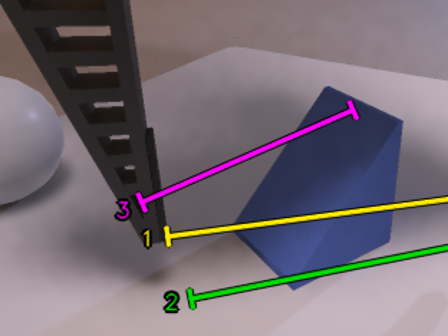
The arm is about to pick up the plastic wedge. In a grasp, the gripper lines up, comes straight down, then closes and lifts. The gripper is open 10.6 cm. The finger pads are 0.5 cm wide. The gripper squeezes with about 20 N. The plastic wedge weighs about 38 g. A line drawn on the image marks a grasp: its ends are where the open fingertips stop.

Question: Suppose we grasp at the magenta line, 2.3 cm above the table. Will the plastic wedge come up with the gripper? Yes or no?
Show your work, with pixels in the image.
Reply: Open fingertips: [141, 202] and [353, 110]
Way in: clear.
Between the pads: nothing. They close 0.9 cm to the side of it.
Answer: No
